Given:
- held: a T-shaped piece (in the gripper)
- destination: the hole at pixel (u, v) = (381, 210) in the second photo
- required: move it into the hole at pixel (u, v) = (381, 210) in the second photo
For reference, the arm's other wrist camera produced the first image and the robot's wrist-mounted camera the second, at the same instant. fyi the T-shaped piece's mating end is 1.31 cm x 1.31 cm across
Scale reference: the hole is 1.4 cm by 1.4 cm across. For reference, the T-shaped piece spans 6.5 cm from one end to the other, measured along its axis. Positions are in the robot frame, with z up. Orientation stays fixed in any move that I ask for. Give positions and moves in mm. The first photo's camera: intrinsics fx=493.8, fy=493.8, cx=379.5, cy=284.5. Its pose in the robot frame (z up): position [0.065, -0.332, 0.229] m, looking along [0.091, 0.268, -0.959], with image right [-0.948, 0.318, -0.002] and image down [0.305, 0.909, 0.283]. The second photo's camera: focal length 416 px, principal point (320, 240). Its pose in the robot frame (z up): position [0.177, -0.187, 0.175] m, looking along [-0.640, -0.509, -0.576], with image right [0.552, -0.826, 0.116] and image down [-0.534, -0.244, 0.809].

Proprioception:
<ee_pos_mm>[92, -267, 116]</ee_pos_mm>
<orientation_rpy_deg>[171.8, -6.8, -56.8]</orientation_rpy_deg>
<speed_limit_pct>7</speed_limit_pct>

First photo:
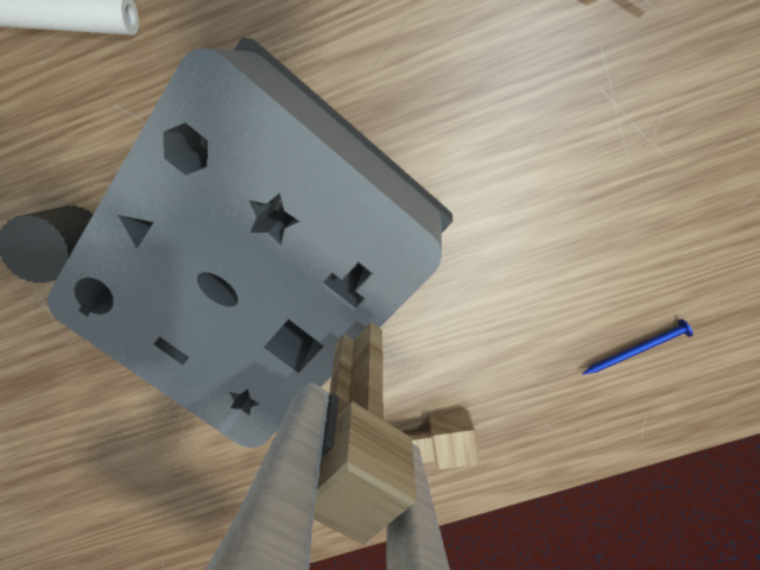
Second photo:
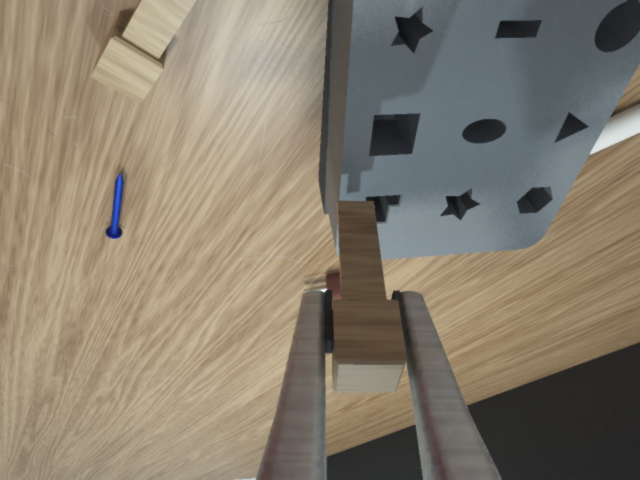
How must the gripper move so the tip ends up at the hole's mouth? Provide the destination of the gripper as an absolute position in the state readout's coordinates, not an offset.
[91, -284, 107]
